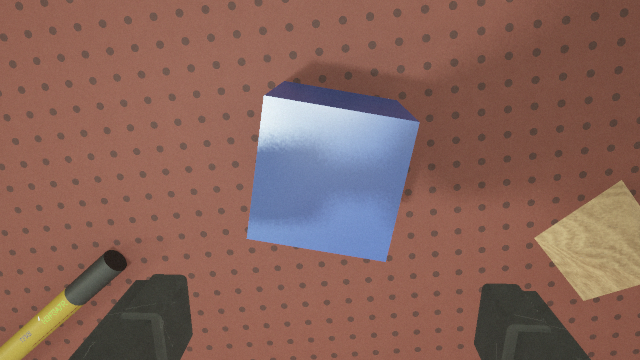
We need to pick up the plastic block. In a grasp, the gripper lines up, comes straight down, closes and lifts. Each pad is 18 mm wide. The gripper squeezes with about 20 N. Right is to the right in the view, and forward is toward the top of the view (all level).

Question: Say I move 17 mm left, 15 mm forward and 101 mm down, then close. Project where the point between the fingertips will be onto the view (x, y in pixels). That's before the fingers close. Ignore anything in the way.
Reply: [300, 160]

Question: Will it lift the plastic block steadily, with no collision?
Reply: No.
